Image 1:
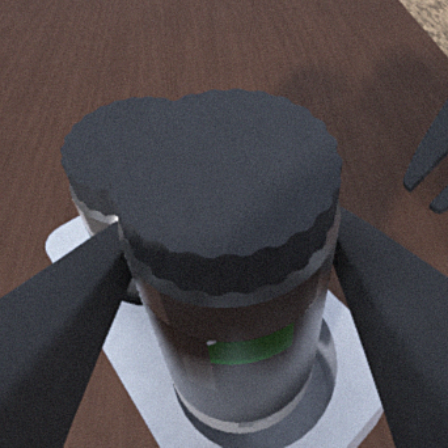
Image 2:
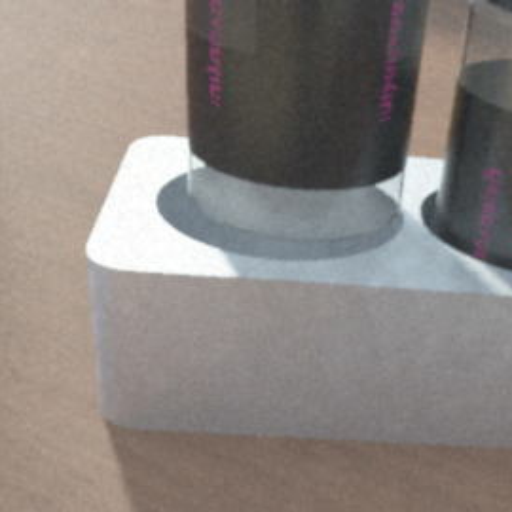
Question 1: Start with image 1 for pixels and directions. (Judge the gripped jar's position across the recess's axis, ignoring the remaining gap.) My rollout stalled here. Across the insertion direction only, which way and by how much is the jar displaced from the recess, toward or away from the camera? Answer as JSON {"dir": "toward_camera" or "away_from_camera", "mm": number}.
{"dir": "away_from_camera", "mm": 1.1}
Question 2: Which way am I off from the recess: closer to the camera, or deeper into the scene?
Deeper into the scene.
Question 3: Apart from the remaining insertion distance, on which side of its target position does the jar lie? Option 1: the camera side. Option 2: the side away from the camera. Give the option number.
2
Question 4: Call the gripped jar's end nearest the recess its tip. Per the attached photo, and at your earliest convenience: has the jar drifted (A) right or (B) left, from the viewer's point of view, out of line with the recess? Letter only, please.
B
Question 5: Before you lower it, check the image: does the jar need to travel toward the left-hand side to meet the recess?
No
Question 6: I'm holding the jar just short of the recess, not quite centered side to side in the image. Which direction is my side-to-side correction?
Rightward.
